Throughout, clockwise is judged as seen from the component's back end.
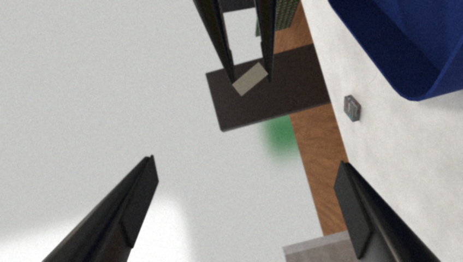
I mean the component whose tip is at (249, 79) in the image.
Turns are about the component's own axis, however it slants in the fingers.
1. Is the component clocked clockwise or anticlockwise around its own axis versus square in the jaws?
Clockwise
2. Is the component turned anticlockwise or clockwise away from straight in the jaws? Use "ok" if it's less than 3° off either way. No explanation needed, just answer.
Clockwise
